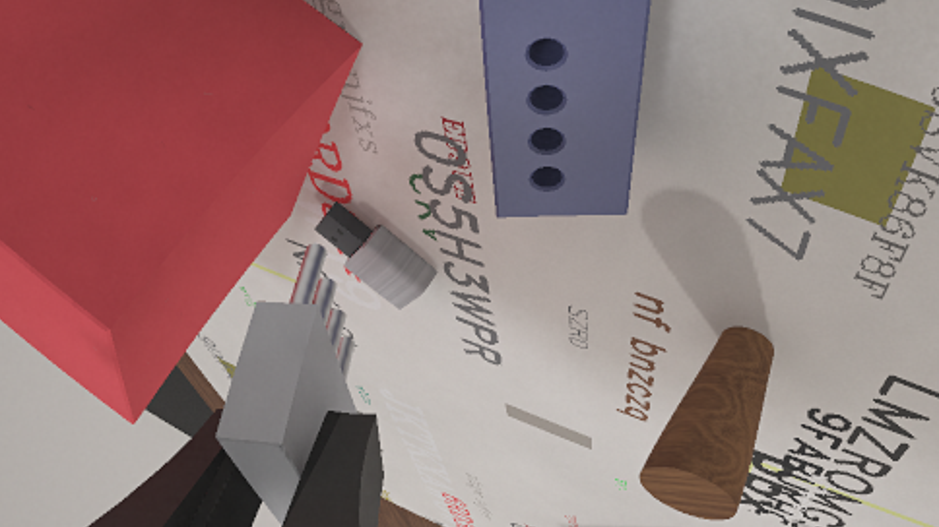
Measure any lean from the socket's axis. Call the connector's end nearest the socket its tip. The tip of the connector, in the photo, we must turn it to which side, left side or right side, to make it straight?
left
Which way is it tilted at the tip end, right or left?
right
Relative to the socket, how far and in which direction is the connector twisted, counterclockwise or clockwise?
It's twisted 2° clockwise.
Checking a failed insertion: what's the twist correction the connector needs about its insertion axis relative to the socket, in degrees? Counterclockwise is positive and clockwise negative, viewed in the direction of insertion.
2°
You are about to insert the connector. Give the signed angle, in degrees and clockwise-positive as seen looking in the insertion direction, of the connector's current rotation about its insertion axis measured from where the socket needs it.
+2°
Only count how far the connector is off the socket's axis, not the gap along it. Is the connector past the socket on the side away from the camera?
Yes
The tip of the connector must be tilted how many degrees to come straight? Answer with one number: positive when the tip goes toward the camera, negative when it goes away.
+2°
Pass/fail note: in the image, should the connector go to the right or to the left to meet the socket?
To the right
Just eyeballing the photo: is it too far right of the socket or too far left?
It's too far left.
